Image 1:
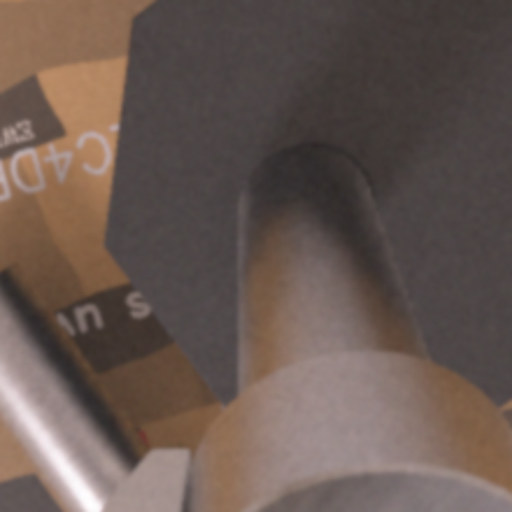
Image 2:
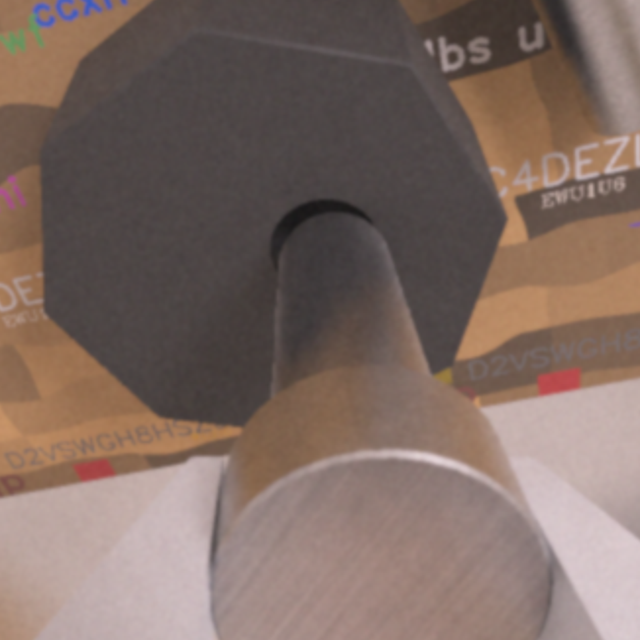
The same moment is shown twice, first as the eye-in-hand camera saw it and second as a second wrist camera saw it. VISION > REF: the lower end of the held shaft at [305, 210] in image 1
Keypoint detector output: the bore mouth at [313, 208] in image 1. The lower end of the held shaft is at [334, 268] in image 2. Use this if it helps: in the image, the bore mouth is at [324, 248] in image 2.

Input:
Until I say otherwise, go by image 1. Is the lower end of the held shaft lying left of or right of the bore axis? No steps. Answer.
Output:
Left
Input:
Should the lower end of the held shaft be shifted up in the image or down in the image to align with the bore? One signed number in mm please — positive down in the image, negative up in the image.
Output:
0.1
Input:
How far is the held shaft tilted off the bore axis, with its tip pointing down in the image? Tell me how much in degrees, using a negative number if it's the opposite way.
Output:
-16
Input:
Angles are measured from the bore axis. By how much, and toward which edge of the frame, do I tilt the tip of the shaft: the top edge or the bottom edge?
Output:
16° toward the bottom edge
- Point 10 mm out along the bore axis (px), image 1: [316, 211]
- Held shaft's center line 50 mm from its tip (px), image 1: [325, 325]
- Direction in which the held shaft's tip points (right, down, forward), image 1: [-0.02, -0.48, 0.88]
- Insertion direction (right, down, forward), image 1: [0.00, -0.23, 0.97]
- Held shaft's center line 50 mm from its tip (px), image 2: [346, 357]
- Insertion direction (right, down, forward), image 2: [0.00, -0.67, 0.74]
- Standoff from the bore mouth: 8.1 mm
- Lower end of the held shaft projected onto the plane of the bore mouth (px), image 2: [332, 248]
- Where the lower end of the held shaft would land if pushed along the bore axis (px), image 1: [303, 208]
